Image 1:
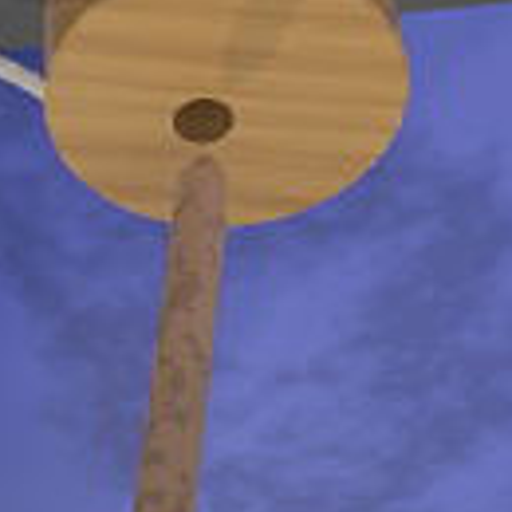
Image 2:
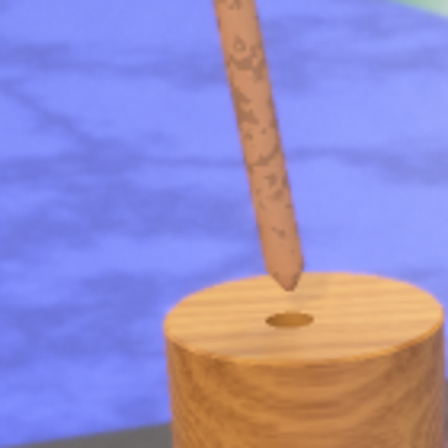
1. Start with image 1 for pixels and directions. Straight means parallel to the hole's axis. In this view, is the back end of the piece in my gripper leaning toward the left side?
Yes
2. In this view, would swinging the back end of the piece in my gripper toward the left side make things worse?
Yes
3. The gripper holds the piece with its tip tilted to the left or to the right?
The tip is tilted to the right.
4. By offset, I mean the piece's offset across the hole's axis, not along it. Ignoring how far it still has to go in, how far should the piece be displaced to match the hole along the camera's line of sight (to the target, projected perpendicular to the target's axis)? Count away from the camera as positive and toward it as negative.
-0.8 mm
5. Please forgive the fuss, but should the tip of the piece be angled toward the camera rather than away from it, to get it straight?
No
